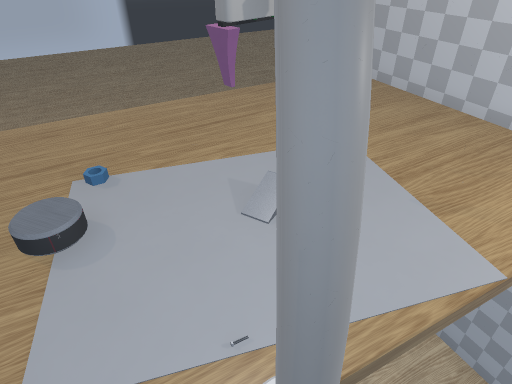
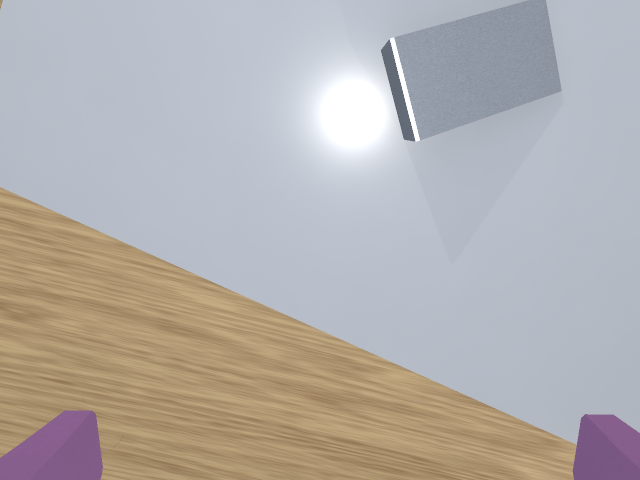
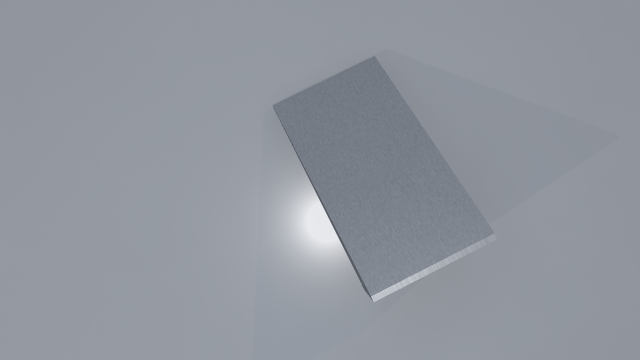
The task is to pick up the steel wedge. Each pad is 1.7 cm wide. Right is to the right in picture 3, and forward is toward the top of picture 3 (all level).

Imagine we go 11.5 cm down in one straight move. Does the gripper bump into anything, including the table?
No.
